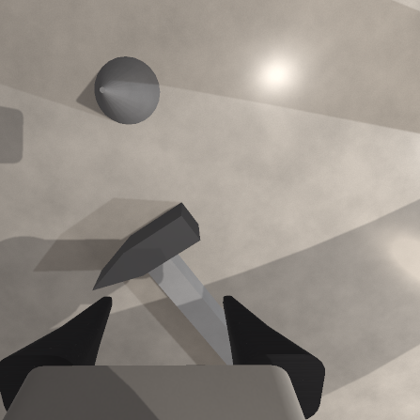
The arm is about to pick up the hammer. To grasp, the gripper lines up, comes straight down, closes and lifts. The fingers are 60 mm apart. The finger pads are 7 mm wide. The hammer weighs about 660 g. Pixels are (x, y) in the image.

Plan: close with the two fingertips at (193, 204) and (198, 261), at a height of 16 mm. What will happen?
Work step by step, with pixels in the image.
Way in: clear.
The fingers overlap it by 13 mm from their tips.
They meet a corner or a slope.
That's too steep for friction to hold.
Answer: It slips out as the fingers close.
